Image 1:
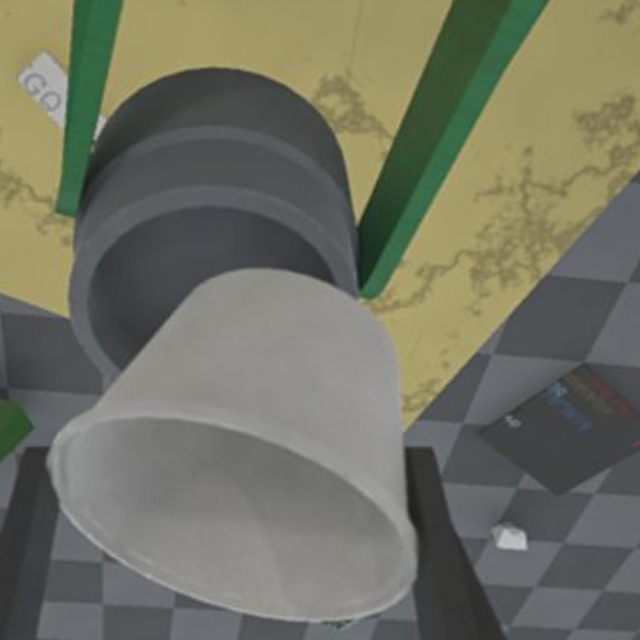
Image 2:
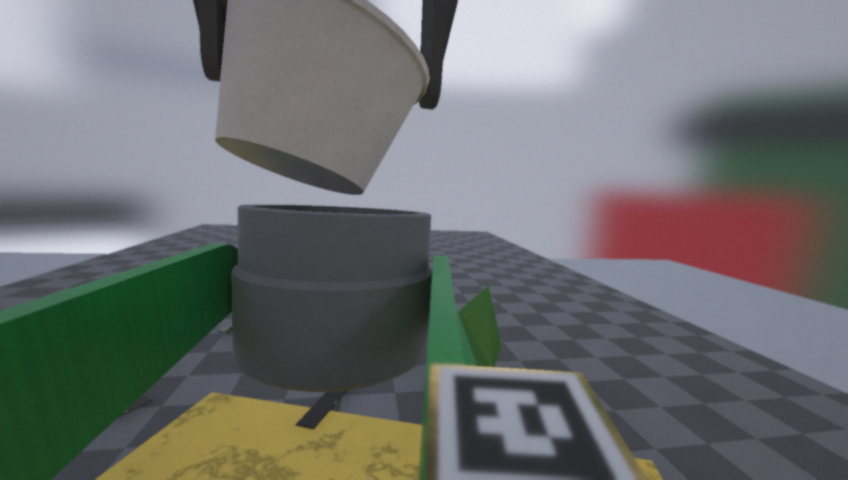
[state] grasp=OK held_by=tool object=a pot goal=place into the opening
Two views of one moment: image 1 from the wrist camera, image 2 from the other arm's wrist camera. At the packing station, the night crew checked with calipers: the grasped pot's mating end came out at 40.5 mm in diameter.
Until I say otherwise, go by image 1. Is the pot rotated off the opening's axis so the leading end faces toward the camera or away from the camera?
toward
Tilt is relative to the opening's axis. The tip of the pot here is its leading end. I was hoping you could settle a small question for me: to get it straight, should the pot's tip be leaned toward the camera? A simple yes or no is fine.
No
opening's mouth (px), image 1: (213, 316)
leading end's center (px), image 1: (285, 355)
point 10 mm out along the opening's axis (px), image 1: (212, 352)
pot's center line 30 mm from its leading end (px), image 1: (238, 494)
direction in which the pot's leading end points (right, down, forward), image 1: [0.28, -0.79, 0.55]
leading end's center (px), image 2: (294, 170)
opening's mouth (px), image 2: (340, 209)
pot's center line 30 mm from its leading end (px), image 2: (326, 73)
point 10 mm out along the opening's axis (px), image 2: (341, 175)
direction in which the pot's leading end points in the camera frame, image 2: [-0.28, 0.96, -0.09]
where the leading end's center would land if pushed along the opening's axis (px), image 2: (293, 207)
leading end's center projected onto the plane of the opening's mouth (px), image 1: (283, 317)
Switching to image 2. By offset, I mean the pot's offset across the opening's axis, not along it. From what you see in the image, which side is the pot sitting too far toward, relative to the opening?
The left
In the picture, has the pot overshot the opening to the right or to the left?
It has overshot to the left.
